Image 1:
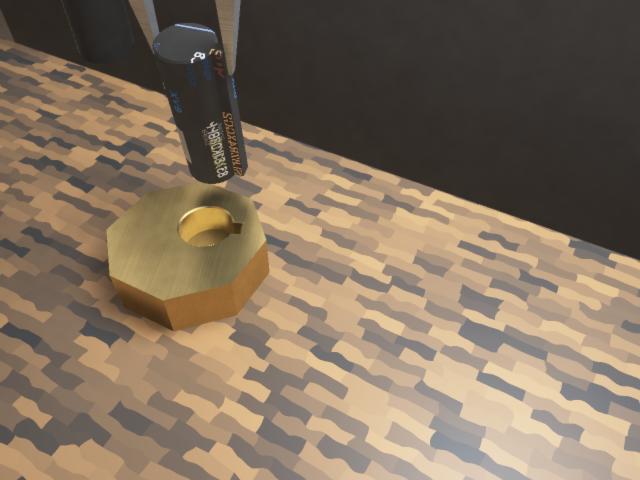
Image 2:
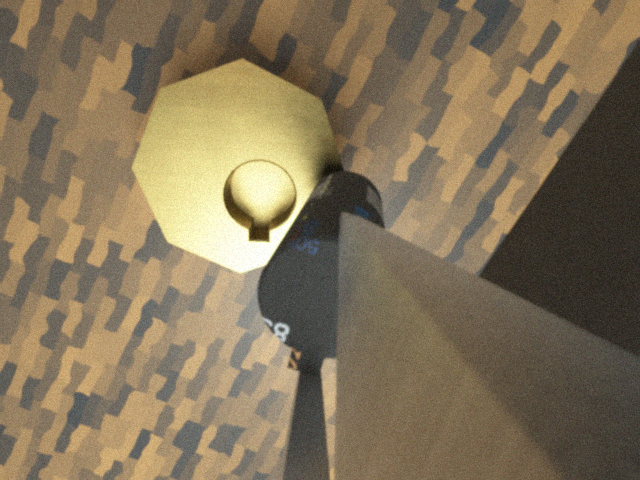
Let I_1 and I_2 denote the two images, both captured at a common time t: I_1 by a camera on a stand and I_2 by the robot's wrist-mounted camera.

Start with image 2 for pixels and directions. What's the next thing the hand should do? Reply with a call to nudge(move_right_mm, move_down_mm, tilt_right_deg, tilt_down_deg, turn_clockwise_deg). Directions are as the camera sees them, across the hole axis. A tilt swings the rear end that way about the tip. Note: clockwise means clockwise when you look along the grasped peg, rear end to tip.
nudge(-43.0, -2.0, 9, 0, -11)
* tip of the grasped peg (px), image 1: (214, 165)
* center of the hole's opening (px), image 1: (205, 225)
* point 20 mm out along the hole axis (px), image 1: (201, 204)
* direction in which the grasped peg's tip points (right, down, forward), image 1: [0.00, 0.55, 0.83]
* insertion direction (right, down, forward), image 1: [0.00, 0.68, 0.73]
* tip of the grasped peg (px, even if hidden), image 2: (345, 207)
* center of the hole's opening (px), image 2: (260, 196)
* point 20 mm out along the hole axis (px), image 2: (256, 205)
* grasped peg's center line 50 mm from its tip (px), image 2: (338, 238)
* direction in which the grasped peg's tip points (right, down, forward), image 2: [0.11, -0.31, 0.94]
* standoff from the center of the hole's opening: 17.3 mm
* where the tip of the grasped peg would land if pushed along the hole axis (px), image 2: (341, 199)
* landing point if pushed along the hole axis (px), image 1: (218, 183)
